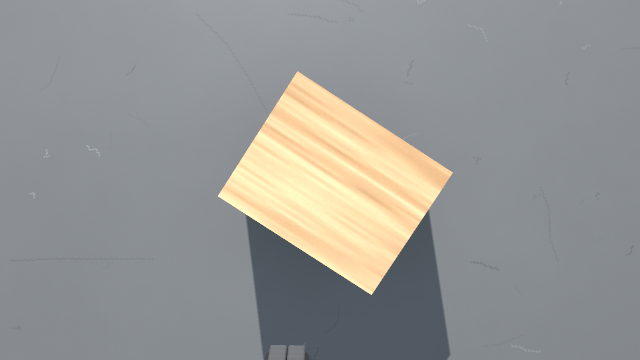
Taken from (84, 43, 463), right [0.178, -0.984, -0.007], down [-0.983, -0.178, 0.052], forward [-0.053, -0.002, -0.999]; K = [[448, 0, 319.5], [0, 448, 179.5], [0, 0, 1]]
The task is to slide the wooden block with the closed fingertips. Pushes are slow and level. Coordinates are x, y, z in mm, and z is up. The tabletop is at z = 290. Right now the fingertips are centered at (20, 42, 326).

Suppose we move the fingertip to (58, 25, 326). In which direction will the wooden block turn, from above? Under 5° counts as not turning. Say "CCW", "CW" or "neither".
CCW
